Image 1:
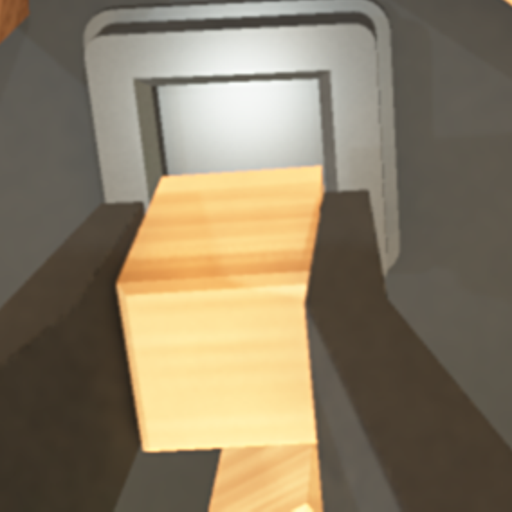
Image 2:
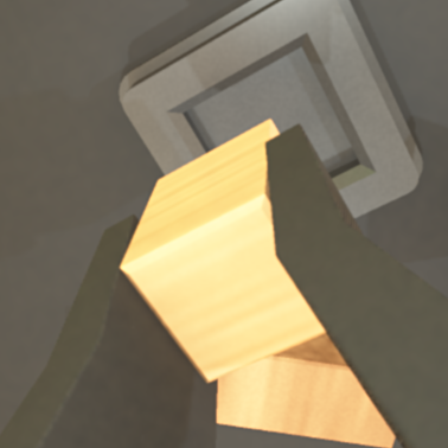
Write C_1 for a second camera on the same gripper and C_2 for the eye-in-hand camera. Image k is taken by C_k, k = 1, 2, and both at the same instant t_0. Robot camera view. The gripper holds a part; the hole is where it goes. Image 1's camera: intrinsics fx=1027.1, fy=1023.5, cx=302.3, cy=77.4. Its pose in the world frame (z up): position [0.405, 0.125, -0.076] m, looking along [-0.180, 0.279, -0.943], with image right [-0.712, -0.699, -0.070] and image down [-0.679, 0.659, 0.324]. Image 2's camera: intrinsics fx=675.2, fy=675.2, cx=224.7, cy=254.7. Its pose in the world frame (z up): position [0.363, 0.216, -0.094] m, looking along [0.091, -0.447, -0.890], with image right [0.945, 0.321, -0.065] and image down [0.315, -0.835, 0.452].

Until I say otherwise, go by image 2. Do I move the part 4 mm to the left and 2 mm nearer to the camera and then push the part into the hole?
No. That move goes the wrong way. Tilt the part's tail end 2.2° nearer to the camera, pivoting on its leading end. Shift the part 4 mm to the right and 2 mm nearer to the camera. Then slide it straight in.
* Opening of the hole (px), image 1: (239, 165)
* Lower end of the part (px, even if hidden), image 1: (250, 240)
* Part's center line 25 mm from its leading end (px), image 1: (229, 351)
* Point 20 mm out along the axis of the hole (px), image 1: (219, 228)
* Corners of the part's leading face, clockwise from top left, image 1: (171, 180), (314, 170), (326, 298), (189, 307)
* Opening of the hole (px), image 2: (272, 142)
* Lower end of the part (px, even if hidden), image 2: (246, 200)
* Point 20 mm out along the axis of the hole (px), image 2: (271, 181)
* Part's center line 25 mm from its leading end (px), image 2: (234, 286)
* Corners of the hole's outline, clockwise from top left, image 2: (181, 116), (301, 48), (361, 167), (246, 224)
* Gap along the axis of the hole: 23 mm
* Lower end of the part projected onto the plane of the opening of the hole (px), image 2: (250, 152)
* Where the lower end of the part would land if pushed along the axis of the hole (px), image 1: (269, 165)

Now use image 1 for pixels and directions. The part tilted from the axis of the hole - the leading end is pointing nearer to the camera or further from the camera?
Further

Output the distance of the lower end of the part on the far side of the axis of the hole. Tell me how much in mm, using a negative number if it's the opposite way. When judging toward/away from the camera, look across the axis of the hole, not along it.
-1

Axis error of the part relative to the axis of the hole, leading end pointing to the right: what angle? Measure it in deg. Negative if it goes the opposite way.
-1.5
